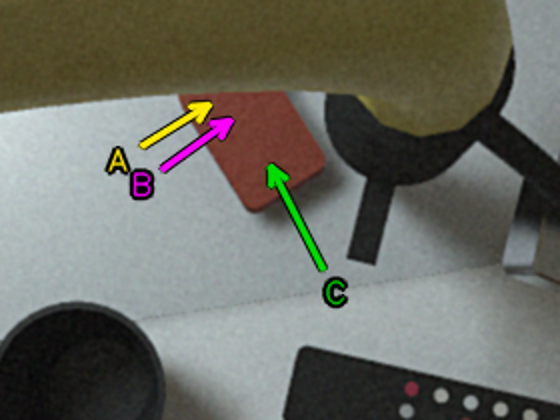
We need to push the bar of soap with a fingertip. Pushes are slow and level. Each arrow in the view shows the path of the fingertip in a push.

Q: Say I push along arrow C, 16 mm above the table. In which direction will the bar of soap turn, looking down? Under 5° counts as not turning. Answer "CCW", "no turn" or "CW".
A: no turn
